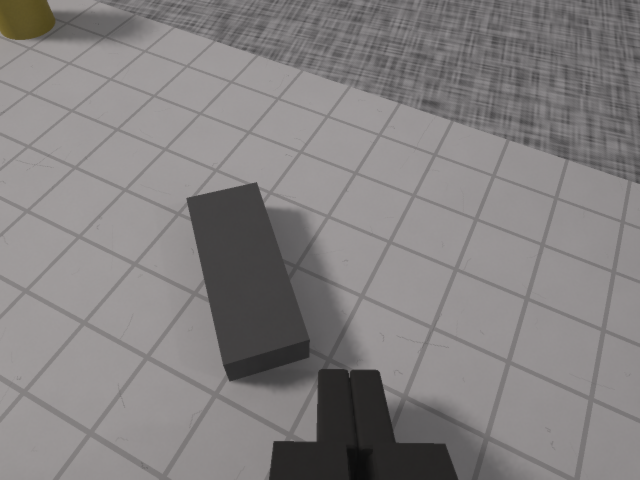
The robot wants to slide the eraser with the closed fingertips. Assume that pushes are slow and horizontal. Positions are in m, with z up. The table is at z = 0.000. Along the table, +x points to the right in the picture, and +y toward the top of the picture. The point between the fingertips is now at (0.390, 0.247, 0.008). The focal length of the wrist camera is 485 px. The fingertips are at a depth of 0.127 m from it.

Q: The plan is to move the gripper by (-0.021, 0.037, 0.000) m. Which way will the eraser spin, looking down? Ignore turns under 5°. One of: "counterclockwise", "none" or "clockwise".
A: counterclockwise

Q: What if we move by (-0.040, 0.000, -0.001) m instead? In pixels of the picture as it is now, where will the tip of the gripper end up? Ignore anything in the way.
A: (193, 402)

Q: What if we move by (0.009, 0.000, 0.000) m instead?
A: (382, 402)

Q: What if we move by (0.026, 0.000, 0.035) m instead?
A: (485, 351)

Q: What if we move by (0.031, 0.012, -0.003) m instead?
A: (454, 362)
